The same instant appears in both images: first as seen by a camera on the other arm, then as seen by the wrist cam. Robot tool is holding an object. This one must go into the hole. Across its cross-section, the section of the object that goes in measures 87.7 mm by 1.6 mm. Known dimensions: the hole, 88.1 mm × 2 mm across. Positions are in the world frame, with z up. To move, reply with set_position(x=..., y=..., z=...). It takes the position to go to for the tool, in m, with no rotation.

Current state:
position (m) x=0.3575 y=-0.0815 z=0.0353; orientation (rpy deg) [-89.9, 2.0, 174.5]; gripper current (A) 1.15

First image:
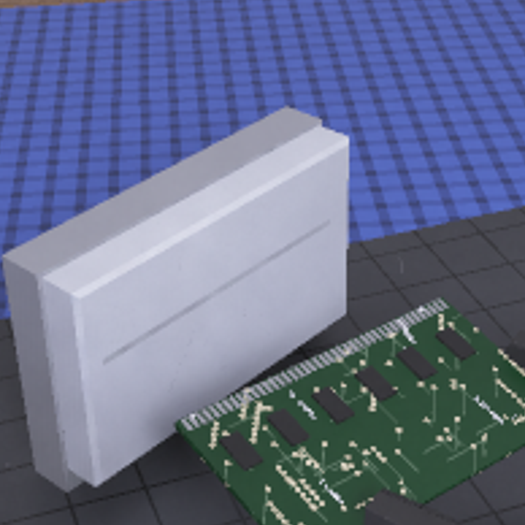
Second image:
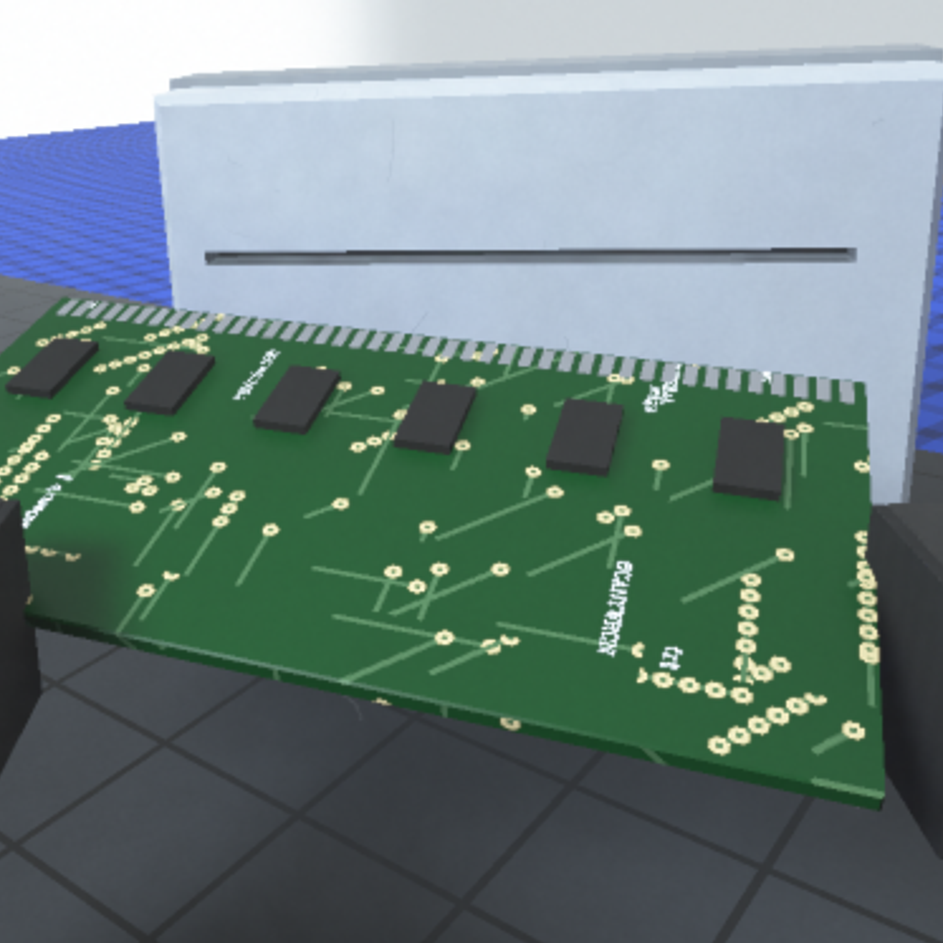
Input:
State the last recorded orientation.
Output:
[-89.9, 2.0, 174.5]
